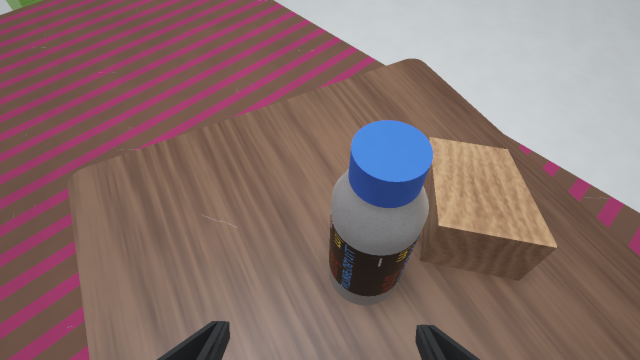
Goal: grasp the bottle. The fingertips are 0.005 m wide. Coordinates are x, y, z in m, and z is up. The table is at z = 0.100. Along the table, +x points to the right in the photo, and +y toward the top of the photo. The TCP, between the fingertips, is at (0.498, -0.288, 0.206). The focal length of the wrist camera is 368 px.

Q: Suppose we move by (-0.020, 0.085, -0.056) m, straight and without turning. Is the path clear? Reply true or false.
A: false

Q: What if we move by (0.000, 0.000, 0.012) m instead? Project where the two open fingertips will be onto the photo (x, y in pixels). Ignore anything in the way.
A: (218, 314) and (427, 318)
